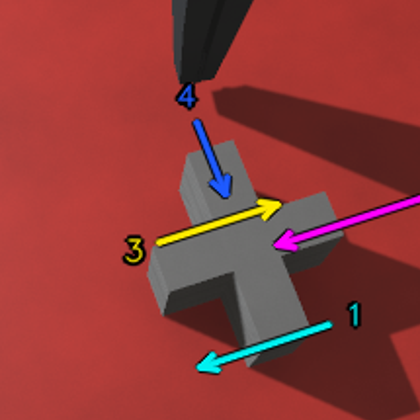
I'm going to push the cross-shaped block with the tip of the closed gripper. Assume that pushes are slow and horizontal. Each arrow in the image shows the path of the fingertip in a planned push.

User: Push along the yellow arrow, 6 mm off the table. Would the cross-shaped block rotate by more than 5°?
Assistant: Yes.

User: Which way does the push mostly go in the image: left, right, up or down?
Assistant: right

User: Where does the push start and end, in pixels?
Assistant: From (159, 242) to (277, 204)
